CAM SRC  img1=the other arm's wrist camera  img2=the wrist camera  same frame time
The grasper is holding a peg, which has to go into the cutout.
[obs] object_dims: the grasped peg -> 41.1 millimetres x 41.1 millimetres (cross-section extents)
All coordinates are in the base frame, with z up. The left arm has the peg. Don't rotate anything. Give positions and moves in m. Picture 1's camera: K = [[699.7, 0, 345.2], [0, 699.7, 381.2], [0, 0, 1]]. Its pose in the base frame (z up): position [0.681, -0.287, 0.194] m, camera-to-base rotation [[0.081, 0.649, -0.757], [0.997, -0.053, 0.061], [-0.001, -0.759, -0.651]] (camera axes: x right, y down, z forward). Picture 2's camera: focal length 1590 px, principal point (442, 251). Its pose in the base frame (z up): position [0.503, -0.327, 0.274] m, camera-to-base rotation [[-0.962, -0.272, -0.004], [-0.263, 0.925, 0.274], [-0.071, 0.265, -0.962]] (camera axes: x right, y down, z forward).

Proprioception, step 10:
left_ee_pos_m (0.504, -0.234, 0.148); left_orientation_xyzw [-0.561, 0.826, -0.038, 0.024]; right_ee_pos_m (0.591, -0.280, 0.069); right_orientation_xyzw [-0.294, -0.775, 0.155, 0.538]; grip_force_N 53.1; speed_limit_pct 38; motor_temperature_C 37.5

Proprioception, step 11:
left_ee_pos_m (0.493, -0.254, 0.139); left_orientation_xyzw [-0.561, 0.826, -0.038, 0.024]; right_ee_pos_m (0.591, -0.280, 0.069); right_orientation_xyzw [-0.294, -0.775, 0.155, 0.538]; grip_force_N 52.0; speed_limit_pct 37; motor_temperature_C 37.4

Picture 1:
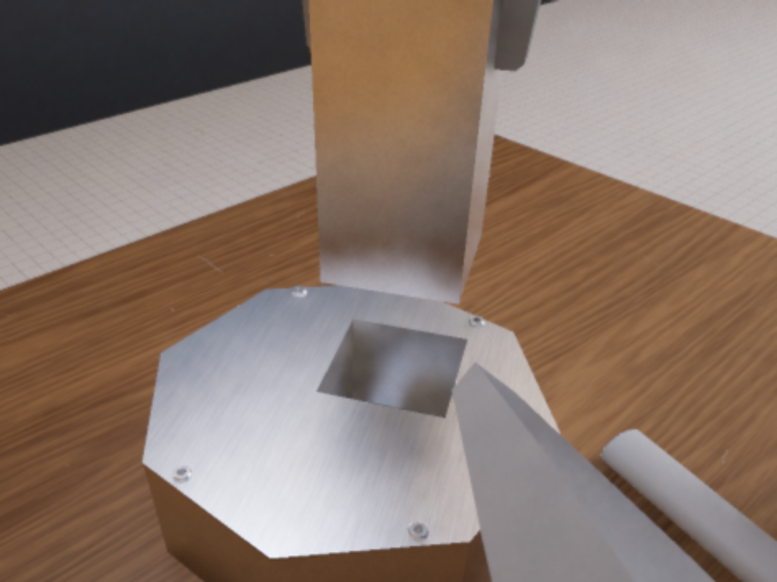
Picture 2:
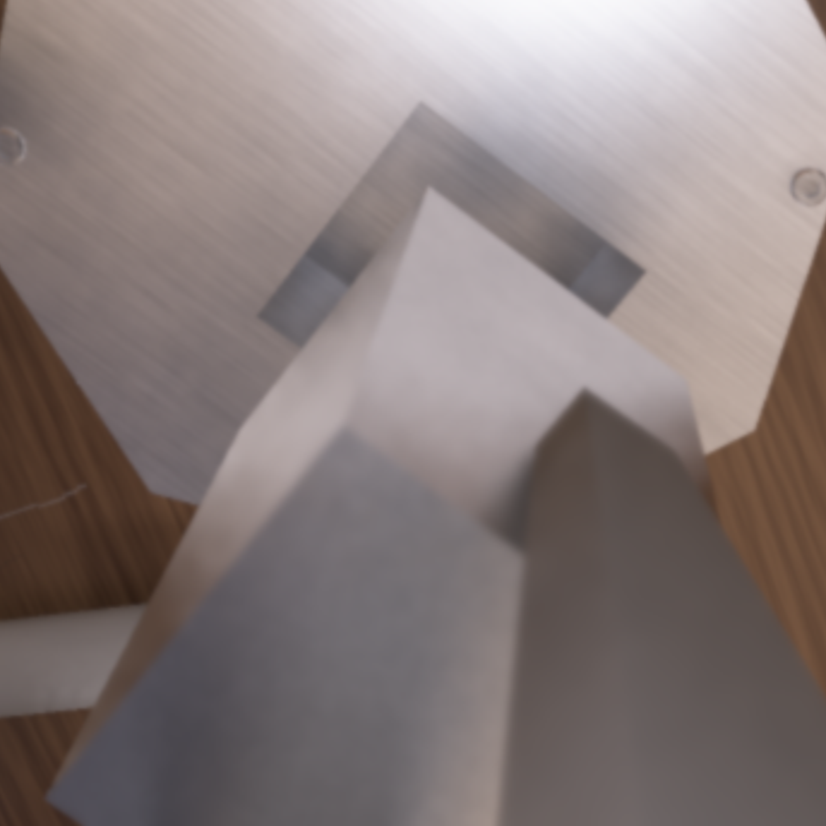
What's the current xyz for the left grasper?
(0.493, -0.254, 0.139)
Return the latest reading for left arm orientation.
[-0.561, 0.826, -0.038, 0.024]
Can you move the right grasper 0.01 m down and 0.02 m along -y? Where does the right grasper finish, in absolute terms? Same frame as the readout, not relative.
(0.591, -0.300, 0.059)
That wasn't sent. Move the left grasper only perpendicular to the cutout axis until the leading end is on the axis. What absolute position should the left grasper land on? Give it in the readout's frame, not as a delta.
(0.498, -0.256, 0.139)
